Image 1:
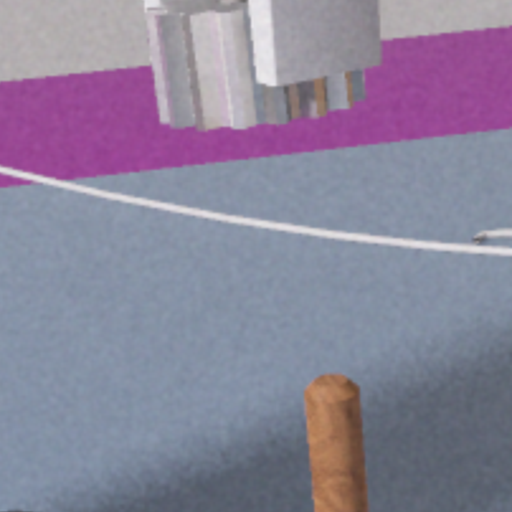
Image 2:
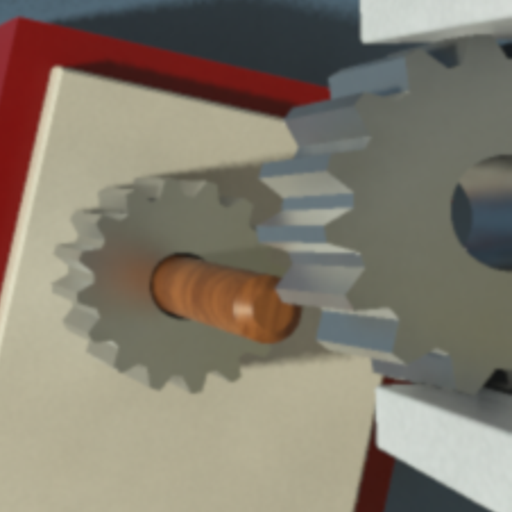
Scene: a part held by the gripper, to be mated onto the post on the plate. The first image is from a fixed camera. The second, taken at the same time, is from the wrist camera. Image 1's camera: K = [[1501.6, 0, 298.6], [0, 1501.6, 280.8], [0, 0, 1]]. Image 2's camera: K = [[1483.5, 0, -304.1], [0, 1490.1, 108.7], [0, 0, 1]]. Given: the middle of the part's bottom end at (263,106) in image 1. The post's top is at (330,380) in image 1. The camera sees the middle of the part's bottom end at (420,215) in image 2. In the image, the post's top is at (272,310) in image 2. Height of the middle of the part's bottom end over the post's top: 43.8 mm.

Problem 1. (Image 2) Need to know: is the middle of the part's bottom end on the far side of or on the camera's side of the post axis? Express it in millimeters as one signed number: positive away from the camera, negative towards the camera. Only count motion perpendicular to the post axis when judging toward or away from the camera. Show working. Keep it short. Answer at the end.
Image 2: leading end at (420,215), post at (272,310)
Image 1: leading end at (263,106), post at (330,380)
Let g be the gap along the axis, d the offset away from image 2's camera, and s the offset downward in image 2
s ≈ -13.9 mm
In image 2 it looks 11.4 mm out along the axis: 0.36 g + 0.93 d + 0.08 s = 11.4
In image 1 it looks 45.1 mm out along the axis: 0.92 g + 0.11 d - 0.38 s = 45.1
Solving: g = 43.7 mm, d = -3.5 mm
So: -3.5
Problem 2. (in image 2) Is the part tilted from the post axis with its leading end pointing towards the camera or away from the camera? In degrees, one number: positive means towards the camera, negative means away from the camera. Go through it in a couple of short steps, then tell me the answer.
If it were straight, the part would be seen about 25° from end-on
It's seen about 25° from end-on
Its rear end leans 25 - 25 = 0°
So: 0
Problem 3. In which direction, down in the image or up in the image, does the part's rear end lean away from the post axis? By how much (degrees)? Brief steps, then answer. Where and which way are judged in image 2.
Leading end at (420,215)
10 mm back along its center line: (467,214)
If it were straight, that would be at (469,219)
The difference has a component of 5.2 px up in the image
At about 10.35 px/mm, that's 5.2 / 10.35 = 0.5 mm
Its rear end leans asin(0.5 / 10) = 3° that way, so its leading end points down in the image
So: up, 3°
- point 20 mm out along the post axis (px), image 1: (321,265)
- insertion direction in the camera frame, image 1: [0.08, 0.94, 0.33]
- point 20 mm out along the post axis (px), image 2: (335,327)
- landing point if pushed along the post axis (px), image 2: (264,202)
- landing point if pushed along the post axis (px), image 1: (286,355)
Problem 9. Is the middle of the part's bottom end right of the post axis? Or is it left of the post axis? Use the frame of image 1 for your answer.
left
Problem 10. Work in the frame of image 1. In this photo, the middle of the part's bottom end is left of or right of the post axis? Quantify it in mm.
left, 7.0 mm
